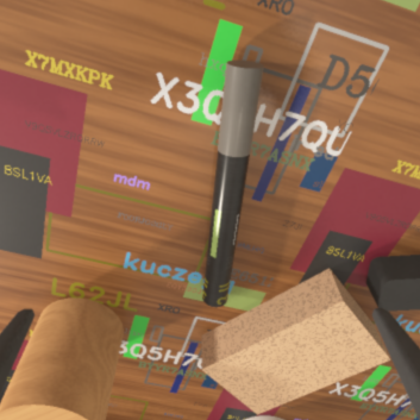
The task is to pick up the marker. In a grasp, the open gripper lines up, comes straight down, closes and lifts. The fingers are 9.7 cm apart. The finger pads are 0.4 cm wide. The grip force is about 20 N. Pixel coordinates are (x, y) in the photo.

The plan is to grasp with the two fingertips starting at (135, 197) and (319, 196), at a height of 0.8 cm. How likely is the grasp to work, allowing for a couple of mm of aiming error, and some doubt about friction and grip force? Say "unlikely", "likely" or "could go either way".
likely
